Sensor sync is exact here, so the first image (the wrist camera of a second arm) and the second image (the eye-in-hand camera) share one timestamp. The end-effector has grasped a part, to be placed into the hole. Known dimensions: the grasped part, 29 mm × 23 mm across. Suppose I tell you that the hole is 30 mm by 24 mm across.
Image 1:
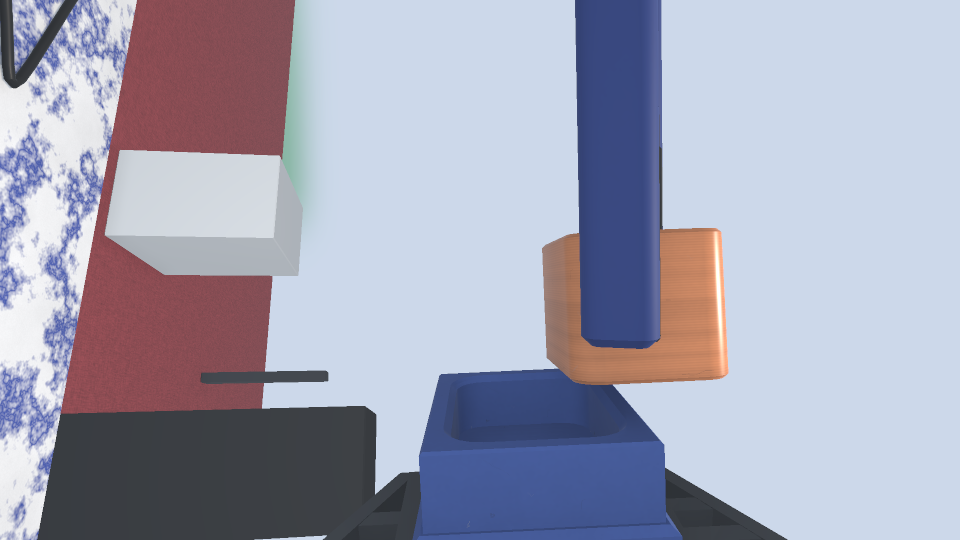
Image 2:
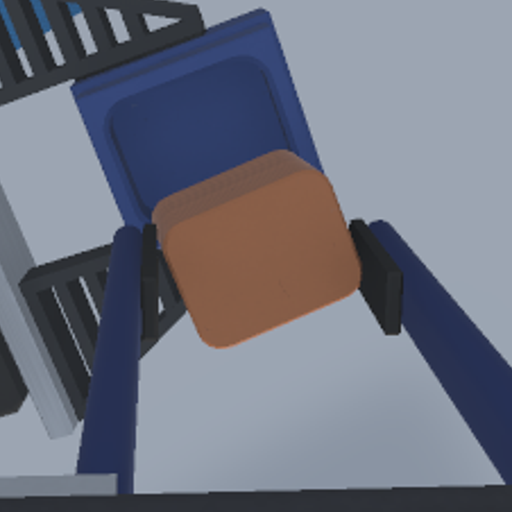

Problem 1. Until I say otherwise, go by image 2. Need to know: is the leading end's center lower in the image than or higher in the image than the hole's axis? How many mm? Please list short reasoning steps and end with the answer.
Leading end at [241, 230], hole at [202, 145]
Gap along the axis ≈ 4.4 mm
Pushed straight in, it lands at [240, 224]
Its miss has a component of 79.2 px toward the bottom of the picture
Scale that way ≈ 5.31 px/mm
Offset = 79.2 / 5.31 = 14.9 mm
Answer: 14.9 mm lower

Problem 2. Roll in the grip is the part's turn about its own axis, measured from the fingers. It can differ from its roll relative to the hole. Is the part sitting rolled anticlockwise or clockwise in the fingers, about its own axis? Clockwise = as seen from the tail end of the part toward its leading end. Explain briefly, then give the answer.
Across its leading end, its midline runs from [171, 261] to [312, 200]
Square in the fingers, that would run from [165, 234] to [316, 227]
So it's rolled about 21° anticlockwise
Answer: anticlockwise

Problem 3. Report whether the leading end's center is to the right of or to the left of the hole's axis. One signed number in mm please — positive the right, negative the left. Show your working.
Leading end at [241, 230], hole at [202, 145]
Gap along the axis ≈ 4.4 mm
Pushed straight in, it lands at [240, 224]
Its miss has a component of 38.8 px to the right
Scale that way ≈ 5.44 px/mm
Offset = 38.8 / 5.44 = 7.1 mm
Answer: 7.1

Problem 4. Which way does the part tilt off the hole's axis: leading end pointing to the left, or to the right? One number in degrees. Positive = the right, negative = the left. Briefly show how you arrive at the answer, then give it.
Leading end at [241, 230]
20 mm back along its center line: [263, 260]
If it were straight, that would be at [251, 263]
The difference has a component of 12.3 px to the right
At about 6.19 px/mm, that's 12.3 / 6.19 = 2.0 mm
Its tail end leans asin(2.0 / 20) = 6° that way, so its leading end points to the left
Answer: -6

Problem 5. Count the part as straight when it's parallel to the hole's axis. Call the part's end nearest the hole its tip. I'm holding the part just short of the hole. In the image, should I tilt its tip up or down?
Up

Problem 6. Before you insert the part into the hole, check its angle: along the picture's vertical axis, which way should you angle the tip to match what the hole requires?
Up
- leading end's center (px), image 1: [626, 366]
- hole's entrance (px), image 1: [527, 400]
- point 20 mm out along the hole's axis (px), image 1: [522, 277]
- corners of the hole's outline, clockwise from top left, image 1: [457, 377], [583, 372], [627, 432], [448, 440]
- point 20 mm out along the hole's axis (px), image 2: [206, 167]
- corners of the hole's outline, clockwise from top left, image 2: [100, 112], [258, 53], [301, 177], [148, 232]
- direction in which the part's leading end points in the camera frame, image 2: [-0.11, -0.24, 0.96]
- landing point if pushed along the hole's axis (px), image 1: [626, 392]
